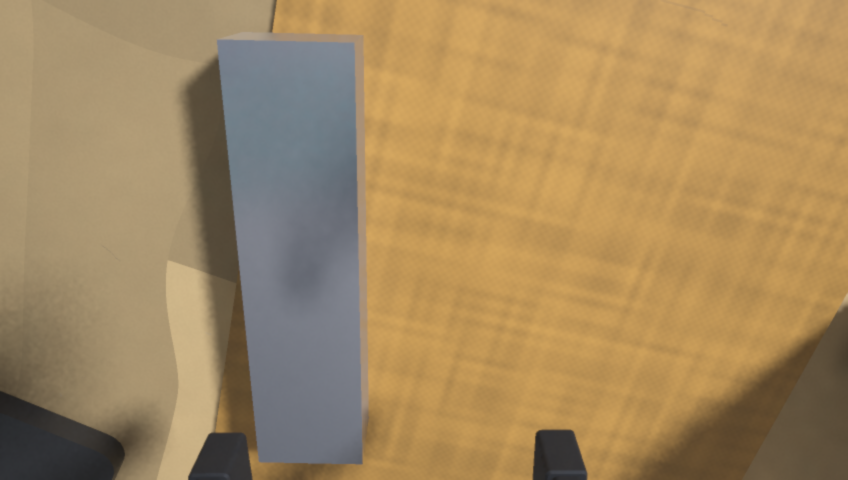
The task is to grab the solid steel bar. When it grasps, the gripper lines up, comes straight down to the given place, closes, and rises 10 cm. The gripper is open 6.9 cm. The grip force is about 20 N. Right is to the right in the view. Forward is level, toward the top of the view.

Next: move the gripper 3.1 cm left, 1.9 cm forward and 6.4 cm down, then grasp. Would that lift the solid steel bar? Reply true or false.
true
